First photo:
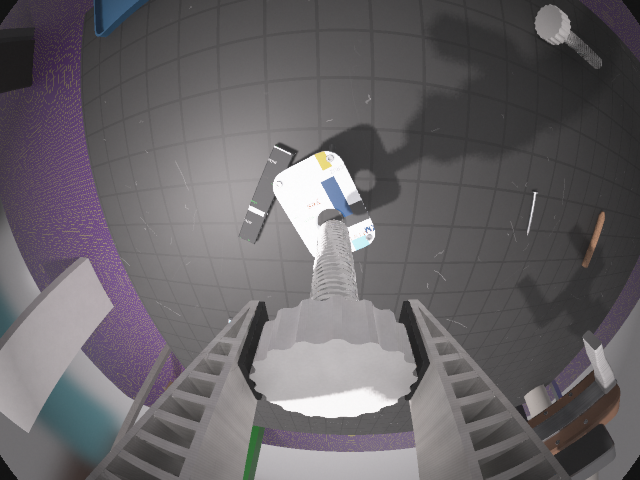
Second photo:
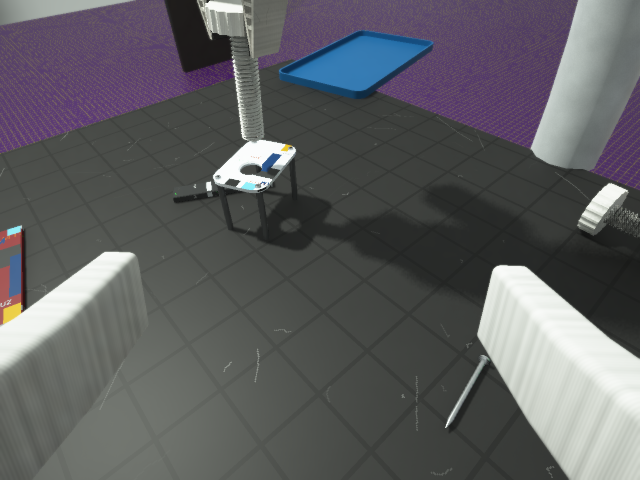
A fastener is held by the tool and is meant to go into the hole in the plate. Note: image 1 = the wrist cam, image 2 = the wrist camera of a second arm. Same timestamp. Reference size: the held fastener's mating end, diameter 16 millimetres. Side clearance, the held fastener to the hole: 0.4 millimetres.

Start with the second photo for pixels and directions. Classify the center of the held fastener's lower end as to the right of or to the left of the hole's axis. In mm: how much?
5.6 mm right

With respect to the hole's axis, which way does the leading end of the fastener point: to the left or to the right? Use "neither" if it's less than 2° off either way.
left

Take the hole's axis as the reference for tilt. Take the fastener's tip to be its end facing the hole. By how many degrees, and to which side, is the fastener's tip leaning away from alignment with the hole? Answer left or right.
3 degrees, left
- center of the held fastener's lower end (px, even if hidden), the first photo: (333, 233)
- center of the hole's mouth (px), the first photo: (330, 221)
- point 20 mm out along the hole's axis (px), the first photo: (329, 237)
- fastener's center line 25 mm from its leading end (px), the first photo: (333, 259)
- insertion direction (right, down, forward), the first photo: [0.08, -0.49, 0.87]
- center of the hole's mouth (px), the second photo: (250, 167)
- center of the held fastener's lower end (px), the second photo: (253, 136)
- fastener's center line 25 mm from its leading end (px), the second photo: (249, 102)
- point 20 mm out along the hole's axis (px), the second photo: (246, 144)
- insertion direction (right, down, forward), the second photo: [0.03, 0.73, 0.68]
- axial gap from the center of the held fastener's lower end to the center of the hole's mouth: 25.0 mm
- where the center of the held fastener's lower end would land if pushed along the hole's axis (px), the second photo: (258, 166)
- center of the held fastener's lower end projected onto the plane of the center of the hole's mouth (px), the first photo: (334, 214)
